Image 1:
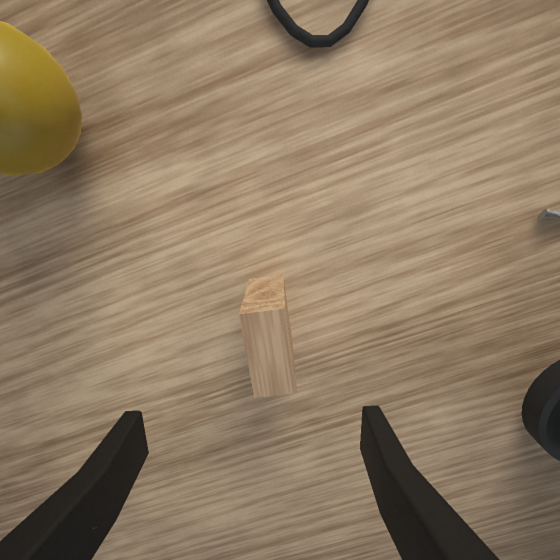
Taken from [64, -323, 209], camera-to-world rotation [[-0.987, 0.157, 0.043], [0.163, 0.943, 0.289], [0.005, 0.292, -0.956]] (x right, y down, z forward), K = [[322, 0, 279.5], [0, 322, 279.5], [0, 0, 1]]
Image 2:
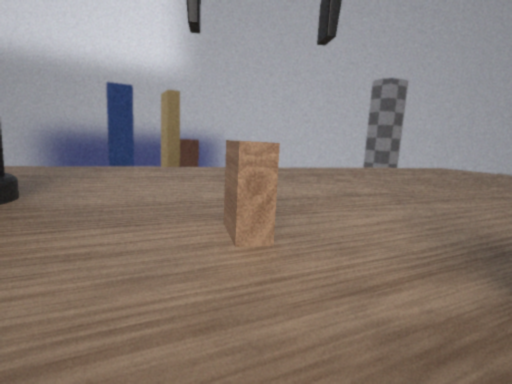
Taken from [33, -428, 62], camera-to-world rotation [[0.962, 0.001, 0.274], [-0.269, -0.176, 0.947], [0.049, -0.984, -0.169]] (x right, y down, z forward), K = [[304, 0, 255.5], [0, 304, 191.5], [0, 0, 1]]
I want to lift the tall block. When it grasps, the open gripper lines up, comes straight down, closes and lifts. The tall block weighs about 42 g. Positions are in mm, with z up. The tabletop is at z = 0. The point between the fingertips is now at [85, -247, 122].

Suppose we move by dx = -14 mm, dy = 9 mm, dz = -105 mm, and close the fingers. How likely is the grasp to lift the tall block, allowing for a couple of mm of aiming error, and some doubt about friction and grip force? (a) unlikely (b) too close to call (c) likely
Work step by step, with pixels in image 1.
Open fingertips: [234, 319] and [344, 317]
Their height above the table: 17 mm
Way in: clear.
The fingers overlap it by 44 mm from their tips.
Width at the pads: 23 mm
Once gripped, the pads press on it head-on.
Weight: about 42 g
Center of mass: [270, 329], 1 mm horizontally from the middle of where it's gripped
The pads can hold that.
Answer: c

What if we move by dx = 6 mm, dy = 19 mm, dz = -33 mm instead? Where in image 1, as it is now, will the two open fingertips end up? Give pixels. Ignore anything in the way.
[173, 413] and [333, 410]

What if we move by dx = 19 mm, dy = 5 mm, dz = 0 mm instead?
[95, 452] and [306, 448]
